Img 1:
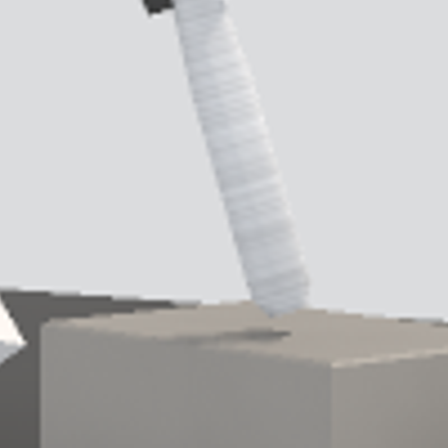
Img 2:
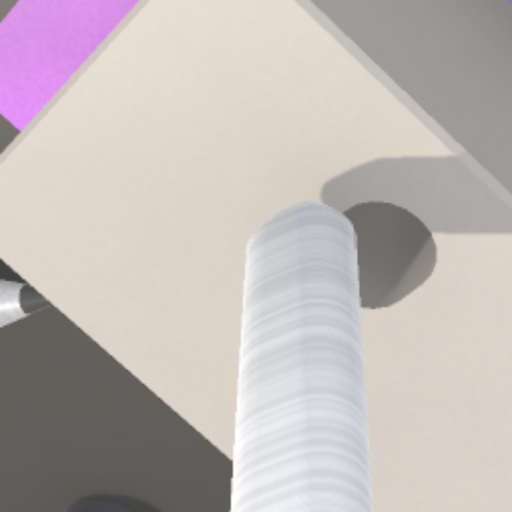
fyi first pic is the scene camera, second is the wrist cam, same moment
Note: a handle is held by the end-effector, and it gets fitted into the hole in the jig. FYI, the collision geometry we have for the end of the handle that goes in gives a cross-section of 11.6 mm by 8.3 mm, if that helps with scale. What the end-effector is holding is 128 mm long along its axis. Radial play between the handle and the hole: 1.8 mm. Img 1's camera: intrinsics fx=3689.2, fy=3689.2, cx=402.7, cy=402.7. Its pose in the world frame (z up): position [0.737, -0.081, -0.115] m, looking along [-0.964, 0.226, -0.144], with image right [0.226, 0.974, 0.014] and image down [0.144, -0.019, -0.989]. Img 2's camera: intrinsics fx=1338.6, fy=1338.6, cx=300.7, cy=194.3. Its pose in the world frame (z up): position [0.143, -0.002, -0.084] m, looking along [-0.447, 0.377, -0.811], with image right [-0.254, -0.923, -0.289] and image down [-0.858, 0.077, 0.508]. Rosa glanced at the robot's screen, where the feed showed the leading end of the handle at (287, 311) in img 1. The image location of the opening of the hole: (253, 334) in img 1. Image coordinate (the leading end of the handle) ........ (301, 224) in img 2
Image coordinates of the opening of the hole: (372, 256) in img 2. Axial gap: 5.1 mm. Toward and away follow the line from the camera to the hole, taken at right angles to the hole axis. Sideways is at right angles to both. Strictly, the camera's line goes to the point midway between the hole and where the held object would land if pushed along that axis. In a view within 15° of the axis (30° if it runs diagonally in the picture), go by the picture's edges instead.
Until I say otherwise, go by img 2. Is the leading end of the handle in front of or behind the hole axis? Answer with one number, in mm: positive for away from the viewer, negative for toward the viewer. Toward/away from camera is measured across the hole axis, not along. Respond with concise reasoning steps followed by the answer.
Img 2: leading end at (301, 224), hole at (372, 256)
Img 1: leading end at (287, 311), hole at (253, 334)
Let g be the gap along the axis, d the offset away from img 2's camera, and s the offset to the right in img 2
s ≈ -8.4 mm
In img 2 it looks 0.0 mm out along the axis: 0.6 g + 0.8 d + 0.04 s = 0.0
In img 1 it looks 4.2 mm out along the axis: 0.99 g + 0.11 d + 0.05 s = 4.2
Solving: g = 5.0 mm, d = -3.4 mm
=> -3.4
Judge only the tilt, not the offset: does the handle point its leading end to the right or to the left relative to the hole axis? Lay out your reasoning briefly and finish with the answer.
Leading end at (301, 224)
30 mm back along its center line: (301, 417)
If it were straight, that would be at (201, 405)
The difference has a component of 94.5 px to the right
At about 11.56 px/mm, that's 94.5 / 11.56 = 8.2 mm
Its back end leans asin(8.2 / 30) = 16° that way, so its leading end points to the left
=> left
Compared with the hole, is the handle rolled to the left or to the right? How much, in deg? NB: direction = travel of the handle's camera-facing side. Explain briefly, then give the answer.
Across its leading end, its midline runs from (272, 236) to (330, 211)
Matched to the hole, that would run from (279, 244) to (322, 203)
So it's rolled about 21° to the right
=> 21° right
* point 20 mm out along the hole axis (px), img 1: (254, 227)
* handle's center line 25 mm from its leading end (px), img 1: (249, 181)
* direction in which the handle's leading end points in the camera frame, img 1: [0.28, 0.95, 0.12]
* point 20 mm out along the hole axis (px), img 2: (322, 368)
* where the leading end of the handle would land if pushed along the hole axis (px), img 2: (314, 199)
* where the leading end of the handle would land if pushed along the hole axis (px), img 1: (287, 339)
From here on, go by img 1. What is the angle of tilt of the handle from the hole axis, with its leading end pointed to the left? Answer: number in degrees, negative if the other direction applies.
-17
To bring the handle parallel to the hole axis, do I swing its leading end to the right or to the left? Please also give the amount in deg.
17° left
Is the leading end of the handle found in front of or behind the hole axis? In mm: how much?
6.7 mm in front
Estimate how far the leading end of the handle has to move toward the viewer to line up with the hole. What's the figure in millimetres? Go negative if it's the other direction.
-6.7
